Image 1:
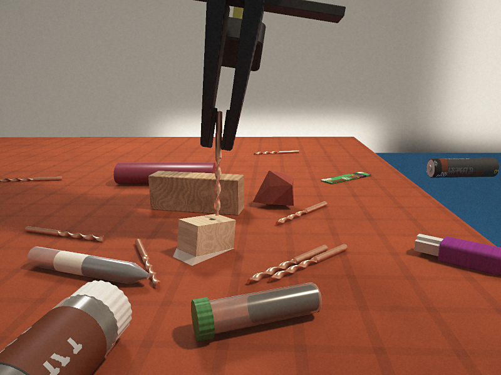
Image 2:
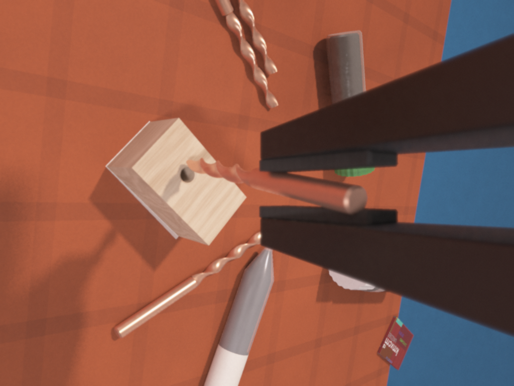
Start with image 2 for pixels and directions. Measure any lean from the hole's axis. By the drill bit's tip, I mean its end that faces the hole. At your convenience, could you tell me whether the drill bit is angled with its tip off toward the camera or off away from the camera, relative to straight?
Away

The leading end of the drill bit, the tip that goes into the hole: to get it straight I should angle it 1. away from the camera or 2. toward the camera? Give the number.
2

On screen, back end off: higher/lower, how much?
Lower, 4°

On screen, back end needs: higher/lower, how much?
Higher, 4°

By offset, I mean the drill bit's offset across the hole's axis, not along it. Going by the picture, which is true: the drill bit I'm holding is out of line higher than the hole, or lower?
higher
